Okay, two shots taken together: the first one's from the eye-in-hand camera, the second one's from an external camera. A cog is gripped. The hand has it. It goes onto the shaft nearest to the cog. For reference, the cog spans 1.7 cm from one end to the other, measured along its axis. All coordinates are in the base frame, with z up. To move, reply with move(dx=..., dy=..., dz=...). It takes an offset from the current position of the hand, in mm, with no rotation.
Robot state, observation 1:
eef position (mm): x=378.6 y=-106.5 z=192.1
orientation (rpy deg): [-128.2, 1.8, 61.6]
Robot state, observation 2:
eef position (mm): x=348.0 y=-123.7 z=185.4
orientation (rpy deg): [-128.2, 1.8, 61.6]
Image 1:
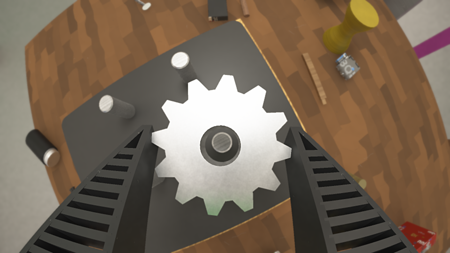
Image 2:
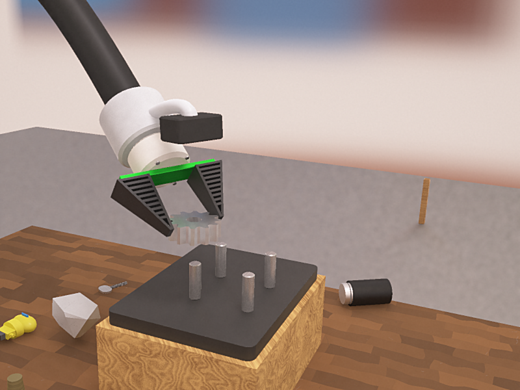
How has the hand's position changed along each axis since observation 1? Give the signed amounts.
x=-30.6 y=-17.2 z=-6.7
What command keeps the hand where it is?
move(dx=0.0, dy=0.0, dz=0.0)
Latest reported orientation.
[-128.2, 1.8, 61.6]
